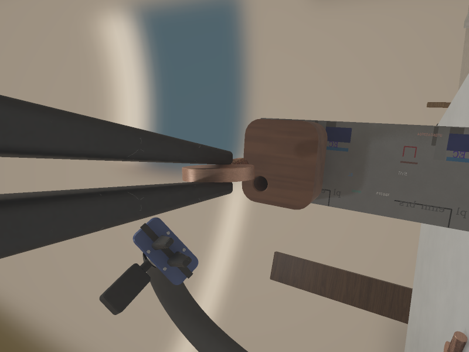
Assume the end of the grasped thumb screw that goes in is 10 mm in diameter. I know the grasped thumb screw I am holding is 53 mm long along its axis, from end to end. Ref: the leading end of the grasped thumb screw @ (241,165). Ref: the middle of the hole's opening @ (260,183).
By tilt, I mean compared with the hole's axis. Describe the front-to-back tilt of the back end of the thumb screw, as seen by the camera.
Leaning toward the camera
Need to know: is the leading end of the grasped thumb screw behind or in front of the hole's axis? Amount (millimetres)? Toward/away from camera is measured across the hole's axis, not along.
5.3 mm in front
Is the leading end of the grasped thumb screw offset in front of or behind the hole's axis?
in front
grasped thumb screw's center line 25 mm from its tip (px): (228,169)
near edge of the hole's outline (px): (266,181)
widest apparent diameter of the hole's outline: 15 px
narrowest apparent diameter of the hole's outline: 14 px
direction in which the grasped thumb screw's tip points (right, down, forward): [0.30, -0.09, 0.95]
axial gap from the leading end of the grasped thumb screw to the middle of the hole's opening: 28.9 mm
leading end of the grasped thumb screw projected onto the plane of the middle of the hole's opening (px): (260,161)
